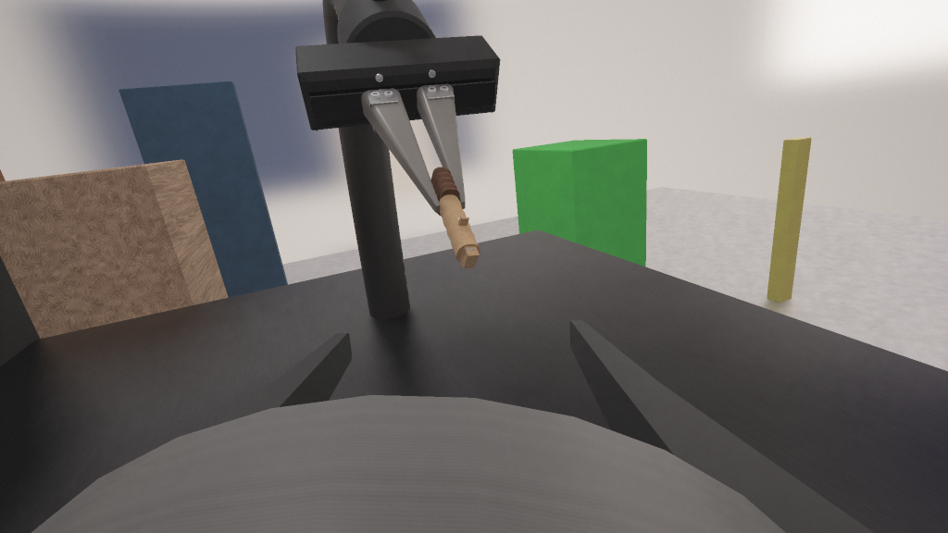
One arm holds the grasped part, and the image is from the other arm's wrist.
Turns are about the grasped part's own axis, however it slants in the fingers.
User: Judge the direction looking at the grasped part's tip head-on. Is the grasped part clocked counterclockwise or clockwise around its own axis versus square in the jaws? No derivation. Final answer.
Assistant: clockwise
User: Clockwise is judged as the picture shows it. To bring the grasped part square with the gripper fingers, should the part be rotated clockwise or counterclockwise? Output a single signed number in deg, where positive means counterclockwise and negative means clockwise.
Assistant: 12.5
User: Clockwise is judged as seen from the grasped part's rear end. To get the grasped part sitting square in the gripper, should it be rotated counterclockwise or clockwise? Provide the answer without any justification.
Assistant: clockwise
